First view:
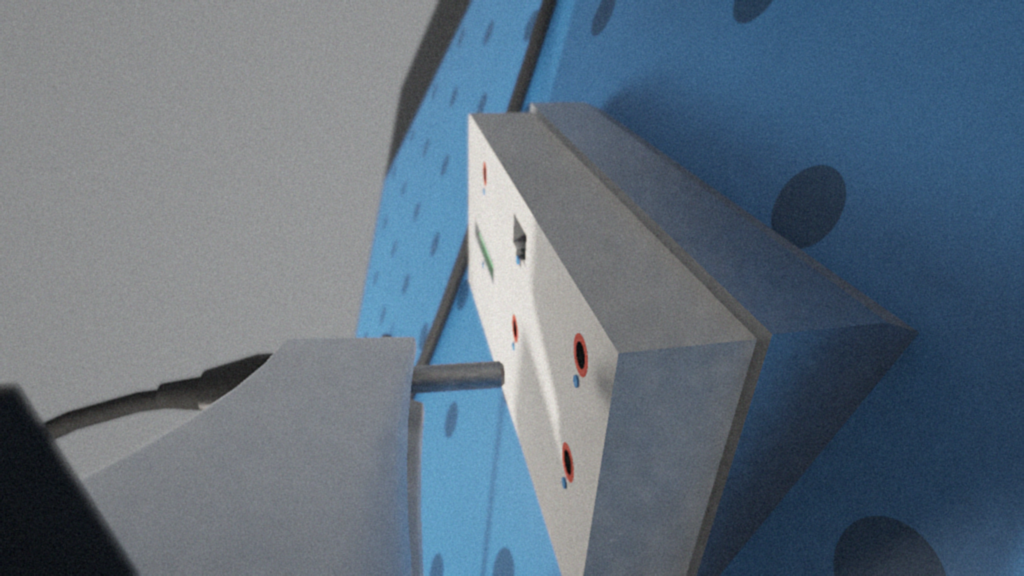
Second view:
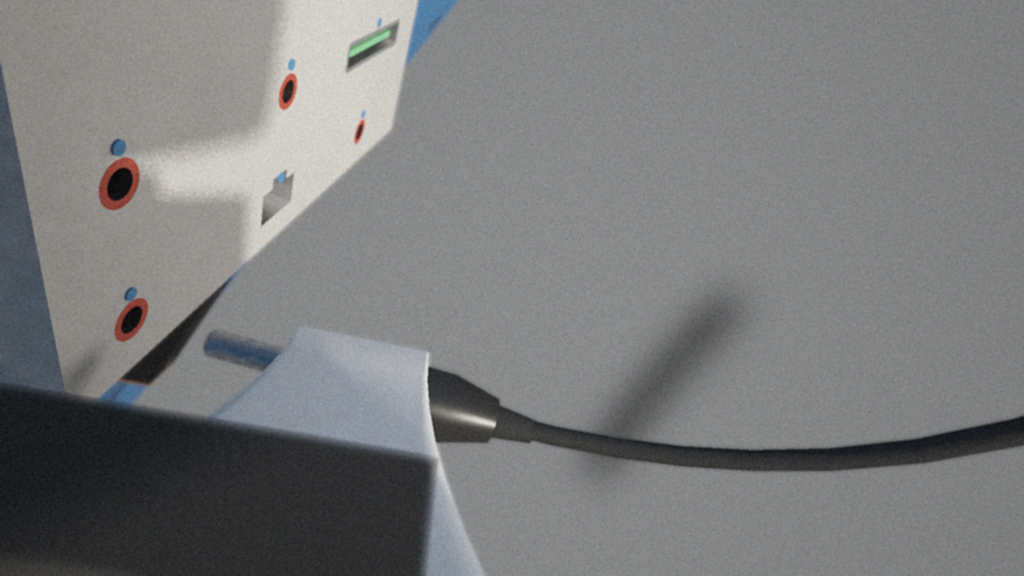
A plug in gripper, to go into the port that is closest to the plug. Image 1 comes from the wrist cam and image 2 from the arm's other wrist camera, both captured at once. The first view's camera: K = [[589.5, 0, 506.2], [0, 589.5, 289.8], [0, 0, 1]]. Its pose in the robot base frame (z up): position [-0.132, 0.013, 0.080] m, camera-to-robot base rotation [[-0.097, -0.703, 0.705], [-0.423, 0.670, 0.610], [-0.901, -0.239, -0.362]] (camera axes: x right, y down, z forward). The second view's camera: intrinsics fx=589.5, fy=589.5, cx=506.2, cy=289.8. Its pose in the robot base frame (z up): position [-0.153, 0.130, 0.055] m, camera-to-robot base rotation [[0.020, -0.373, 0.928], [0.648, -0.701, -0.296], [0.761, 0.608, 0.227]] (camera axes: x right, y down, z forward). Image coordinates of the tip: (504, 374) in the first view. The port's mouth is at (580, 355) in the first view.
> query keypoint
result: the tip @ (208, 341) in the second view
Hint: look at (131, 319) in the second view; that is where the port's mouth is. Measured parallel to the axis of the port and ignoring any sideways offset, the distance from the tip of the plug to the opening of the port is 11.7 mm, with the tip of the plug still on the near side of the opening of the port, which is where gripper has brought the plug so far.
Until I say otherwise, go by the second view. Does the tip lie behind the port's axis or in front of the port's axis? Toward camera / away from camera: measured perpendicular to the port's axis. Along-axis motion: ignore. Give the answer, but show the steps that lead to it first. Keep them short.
The second view: tip at (208, 341), port at (131, 319)
The first view: tip at (504, 374), port at (580, 355)
Let g be the gap along the axis, d the offset away from the second view's camera, and s the offset downward in the second view
s ≈ -0.9 mm
In the second view it looks 9.6 mm out along the axis: 0.88 g + 0.47 d = 9.6
In the first view it looks 1.6 mm across the axis (down is positive): -1.0 d - 0.03 s = 1.6
Solving: g = 11.7 mm, d = -1.6 mm
Answer: in front

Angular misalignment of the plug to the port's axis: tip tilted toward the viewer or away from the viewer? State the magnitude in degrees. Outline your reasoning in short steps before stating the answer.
If it were straight, the plug would be seen about 68° from end-on
It's seen about 71° from end-on
Its rear end leans 71 - 68 = 3° away from the viewer, so its tip points toward the viewer
Answer: 3° toward

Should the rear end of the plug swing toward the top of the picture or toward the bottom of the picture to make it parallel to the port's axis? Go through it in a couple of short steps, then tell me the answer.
Tip at (208, 341)
30 mm back along its center line: (415, 399)
If it were straight, that would be at (408, 417)
The difference has a component of 19.9 px toward the top of the picture
At about 7.21 px/mm, that's 19.9 / 7.21 = 2.8 mm
Its rear end leans asin(2.8 / 30) = 5° that way, so its tip points toward the bottom of the picture
Answer: down
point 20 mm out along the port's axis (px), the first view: (447, 368)
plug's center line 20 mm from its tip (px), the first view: (365, 382)
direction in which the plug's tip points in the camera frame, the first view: [0.99, -0.05, 0.10]
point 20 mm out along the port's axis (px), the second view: (264, 370)
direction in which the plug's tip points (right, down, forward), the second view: [-0.95, -0.29, -0.09]
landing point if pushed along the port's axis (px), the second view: (129, 311)
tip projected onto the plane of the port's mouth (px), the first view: (580, 366)

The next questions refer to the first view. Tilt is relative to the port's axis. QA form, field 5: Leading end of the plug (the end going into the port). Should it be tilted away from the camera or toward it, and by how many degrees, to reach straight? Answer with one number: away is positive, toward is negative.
5°
